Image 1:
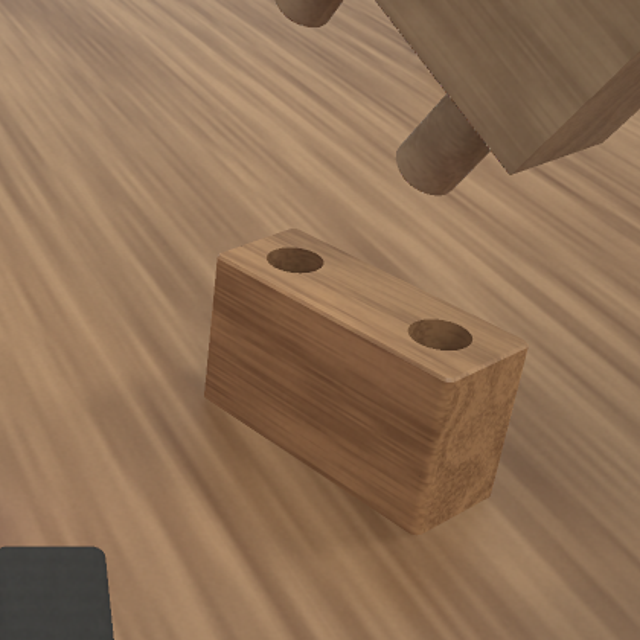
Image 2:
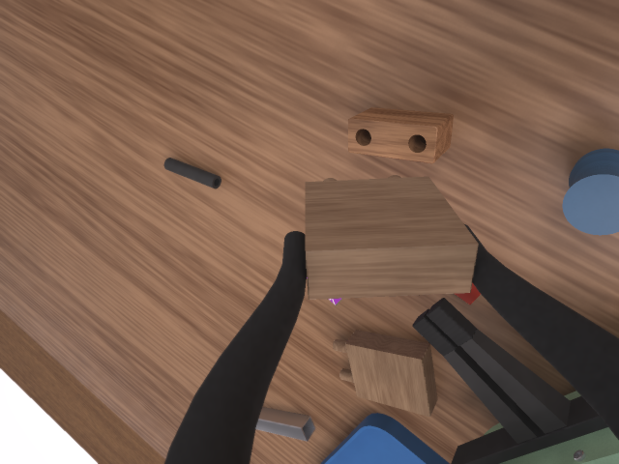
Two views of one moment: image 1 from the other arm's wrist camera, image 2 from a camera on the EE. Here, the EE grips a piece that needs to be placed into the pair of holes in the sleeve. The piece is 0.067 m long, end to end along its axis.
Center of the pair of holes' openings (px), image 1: (363, 295)
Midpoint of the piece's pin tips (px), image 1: (359, 86)
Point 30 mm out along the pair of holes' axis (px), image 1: (399, 84)
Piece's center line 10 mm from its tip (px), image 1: (407, 27)
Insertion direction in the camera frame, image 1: [0.00, 0.84, 0.54]
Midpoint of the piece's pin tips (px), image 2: (361, 184)
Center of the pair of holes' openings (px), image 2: (389, 140)
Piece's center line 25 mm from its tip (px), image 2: (370, 210)
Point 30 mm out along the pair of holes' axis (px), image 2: (360, 160)
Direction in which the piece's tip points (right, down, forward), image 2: [-0.01, -0.47, 0.88]
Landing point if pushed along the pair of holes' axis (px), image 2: (392, 161)
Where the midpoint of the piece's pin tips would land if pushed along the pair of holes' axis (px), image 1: (324, 320)

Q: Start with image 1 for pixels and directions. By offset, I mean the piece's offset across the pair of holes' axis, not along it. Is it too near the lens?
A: Yes

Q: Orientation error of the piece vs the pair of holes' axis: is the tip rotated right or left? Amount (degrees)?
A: 25° left

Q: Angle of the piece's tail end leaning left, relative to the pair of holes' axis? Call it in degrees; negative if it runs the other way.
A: -25

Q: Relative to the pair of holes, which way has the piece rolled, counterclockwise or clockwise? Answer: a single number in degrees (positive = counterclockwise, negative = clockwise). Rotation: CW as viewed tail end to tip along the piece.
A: 0

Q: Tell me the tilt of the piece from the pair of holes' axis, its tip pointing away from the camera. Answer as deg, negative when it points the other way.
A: 21

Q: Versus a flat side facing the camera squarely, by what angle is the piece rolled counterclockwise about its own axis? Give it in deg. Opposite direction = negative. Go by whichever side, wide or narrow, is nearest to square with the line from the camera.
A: -25

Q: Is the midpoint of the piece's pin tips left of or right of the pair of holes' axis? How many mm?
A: 4.6 mm left

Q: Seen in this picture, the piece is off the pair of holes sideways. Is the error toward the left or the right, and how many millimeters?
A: Toward the left, 4.6 mm

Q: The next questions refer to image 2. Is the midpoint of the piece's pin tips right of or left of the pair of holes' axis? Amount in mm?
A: 2.3 mm right

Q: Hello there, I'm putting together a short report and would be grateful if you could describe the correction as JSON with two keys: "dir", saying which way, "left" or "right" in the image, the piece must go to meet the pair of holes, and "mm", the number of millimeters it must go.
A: {"dir": "left", "mm": 2.3}
